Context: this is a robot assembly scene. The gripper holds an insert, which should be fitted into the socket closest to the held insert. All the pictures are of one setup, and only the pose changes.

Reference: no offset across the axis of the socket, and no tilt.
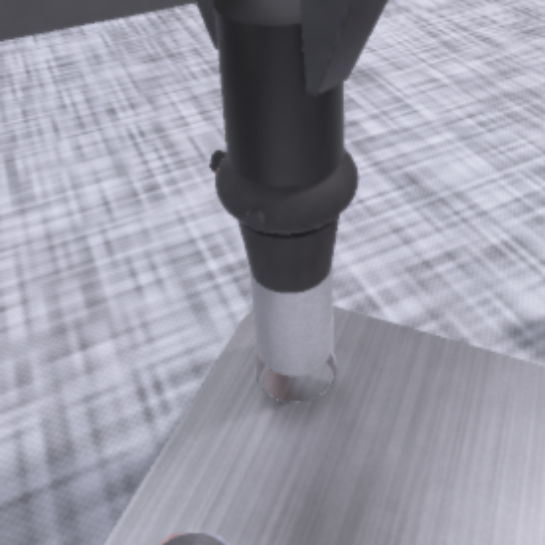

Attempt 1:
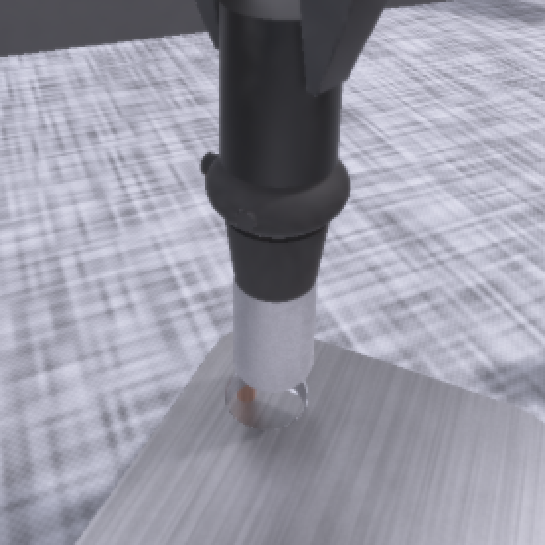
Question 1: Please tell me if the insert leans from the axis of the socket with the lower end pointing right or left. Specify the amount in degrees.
0.0 deg
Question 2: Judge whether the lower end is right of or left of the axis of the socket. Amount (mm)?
1.2 mm right
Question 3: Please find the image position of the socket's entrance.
(266, 393)

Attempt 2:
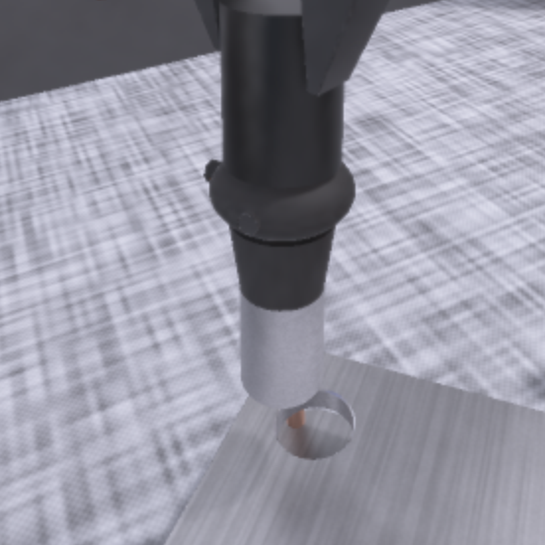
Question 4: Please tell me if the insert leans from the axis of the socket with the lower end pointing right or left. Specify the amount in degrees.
4.6 deg left
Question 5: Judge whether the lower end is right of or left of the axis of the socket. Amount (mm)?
6.3 mm left
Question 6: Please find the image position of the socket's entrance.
(314, 422)

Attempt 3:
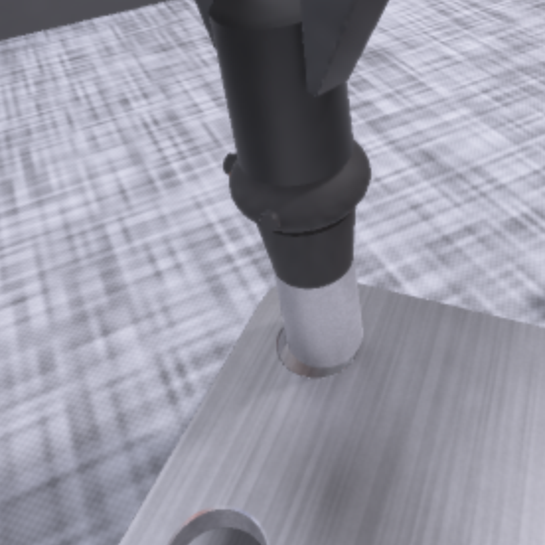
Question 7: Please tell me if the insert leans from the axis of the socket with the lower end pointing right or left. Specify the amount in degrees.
2.9 deg right
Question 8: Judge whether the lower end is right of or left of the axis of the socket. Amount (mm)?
1.9 mm right
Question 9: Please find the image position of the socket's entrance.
(317, 342)
